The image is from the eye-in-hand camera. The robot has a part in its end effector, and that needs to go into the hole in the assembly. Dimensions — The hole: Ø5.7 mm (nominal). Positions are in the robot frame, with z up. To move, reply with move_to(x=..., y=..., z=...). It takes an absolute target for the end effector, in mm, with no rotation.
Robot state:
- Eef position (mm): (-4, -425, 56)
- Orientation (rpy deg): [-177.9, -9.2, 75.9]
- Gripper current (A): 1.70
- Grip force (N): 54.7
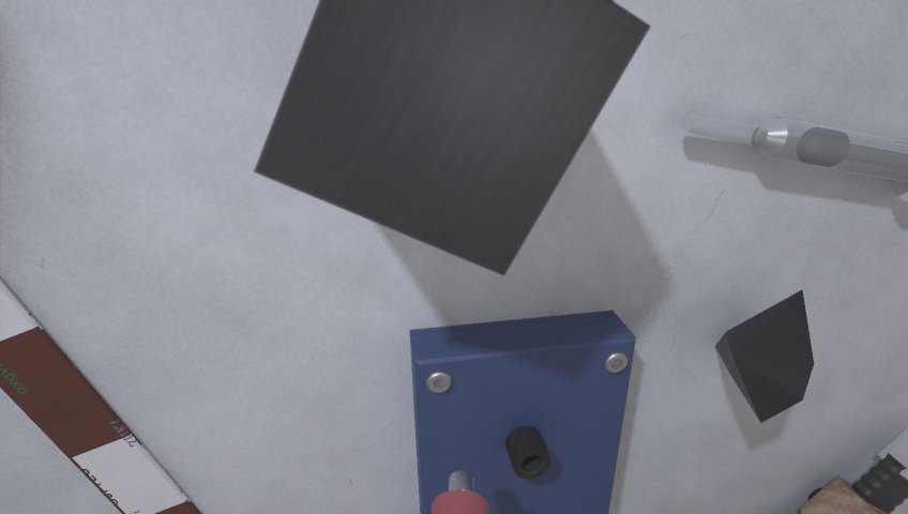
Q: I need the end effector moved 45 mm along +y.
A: move_to(x=-4, y=-380, z=56)
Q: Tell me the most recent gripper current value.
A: 1.70 A
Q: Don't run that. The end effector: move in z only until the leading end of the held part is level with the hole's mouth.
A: move_to(x=-4, y=-425, z=45)
